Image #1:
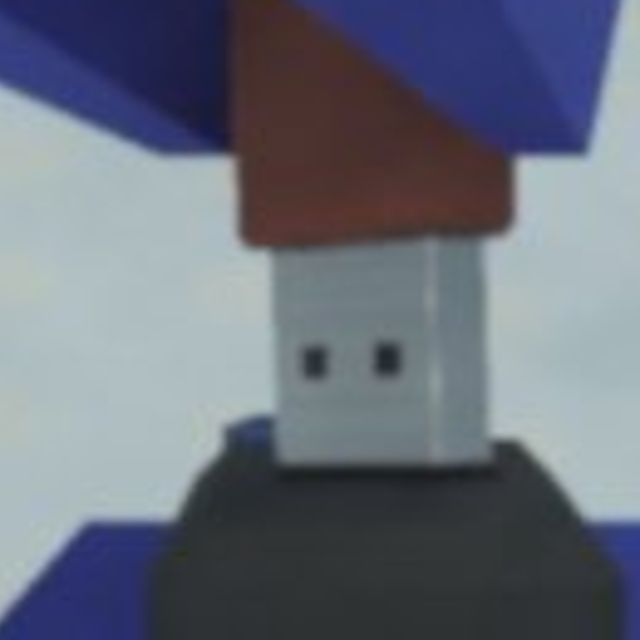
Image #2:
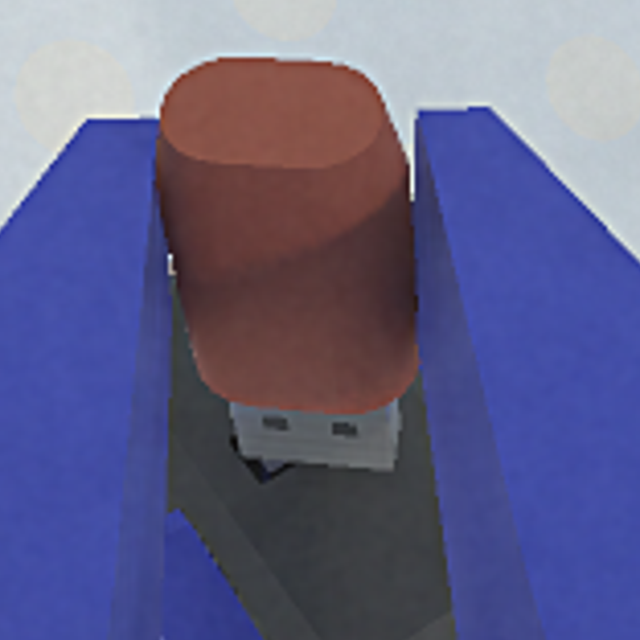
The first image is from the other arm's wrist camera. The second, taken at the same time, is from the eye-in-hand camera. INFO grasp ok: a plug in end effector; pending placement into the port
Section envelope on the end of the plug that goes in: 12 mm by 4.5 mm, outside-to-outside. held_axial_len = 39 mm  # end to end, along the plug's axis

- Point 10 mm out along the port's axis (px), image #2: (309, 357)
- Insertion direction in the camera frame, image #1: [0.00, 0.98, 0.21]
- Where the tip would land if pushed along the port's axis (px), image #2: (320, 444)

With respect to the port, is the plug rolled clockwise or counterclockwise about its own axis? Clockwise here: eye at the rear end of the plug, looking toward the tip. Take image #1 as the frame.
Clockwise

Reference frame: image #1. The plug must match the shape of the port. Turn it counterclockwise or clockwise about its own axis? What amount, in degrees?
Counterclockwise, 43°
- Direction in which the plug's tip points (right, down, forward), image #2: [0.10, 0.61, 0.78]

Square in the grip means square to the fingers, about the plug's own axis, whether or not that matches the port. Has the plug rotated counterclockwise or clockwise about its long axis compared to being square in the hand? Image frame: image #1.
Clockwise
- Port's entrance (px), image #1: (388, 474)
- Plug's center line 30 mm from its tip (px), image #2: (284, 200)
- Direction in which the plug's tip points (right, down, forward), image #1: [0.04, 0.99, 0.12]
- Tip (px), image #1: (382, 465)
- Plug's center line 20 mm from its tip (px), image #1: (369, 90)
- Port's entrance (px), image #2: (309, 422)
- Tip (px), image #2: (320, 440)
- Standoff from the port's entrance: 0.7 mm
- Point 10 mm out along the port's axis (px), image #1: (389, 291)
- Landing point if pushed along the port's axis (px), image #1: (382, 479)

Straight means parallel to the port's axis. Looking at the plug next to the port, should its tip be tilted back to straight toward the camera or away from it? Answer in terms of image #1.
Its tip should be tilted back away from the camera.

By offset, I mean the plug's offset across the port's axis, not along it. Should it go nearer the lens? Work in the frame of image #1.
No

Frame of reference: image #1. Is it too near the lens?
Yes
